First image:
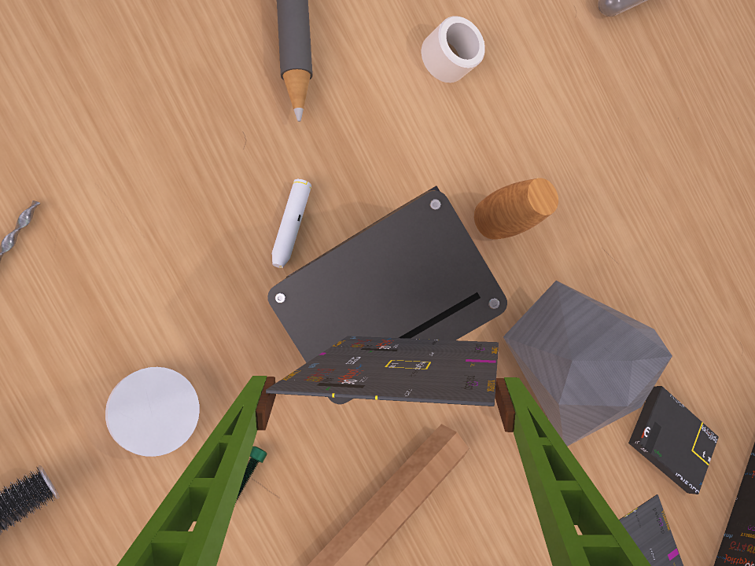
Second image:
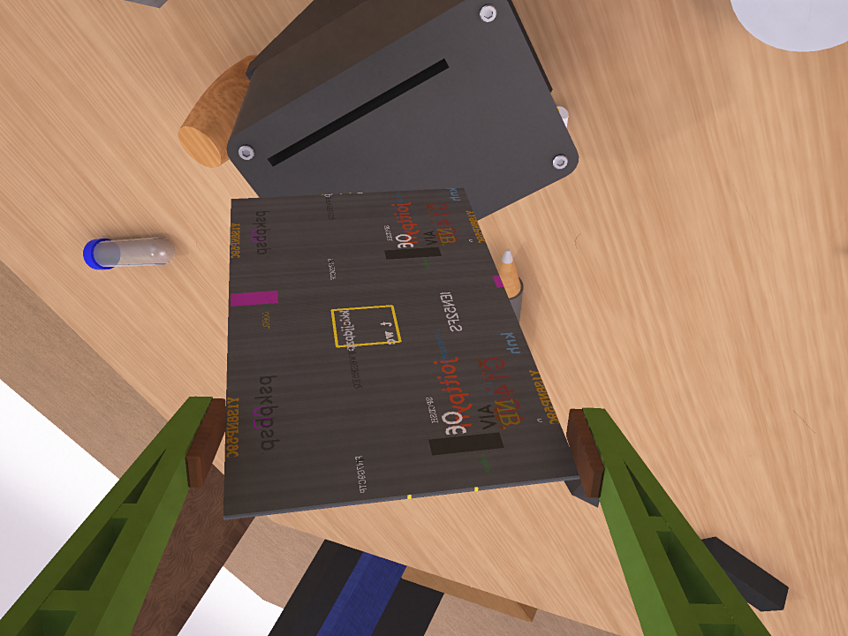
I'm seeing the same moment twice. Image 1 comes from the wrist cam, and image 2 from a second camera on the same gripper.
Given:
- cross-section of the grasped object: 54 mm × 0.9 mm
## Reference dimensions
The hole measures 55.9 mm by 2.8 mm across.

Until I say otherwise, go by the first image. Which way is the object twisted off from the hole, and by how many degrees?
Clockwise, 31.4°

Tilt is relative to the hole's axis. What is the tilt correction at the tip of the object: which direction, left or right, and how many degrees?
Left, 7.2°

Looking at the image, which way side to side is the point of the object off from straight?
Right

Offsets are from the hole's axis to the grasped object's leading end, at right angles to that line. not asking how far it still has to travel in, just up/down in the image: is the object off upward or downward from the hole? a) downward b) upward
b

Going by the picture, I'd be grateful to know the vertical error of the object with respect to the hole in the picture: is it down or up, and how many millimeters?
Up, 4 mm

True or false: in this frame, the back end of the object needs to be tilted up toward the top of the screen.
False

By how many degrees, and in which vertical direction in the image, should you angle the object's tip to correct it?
3.7° up
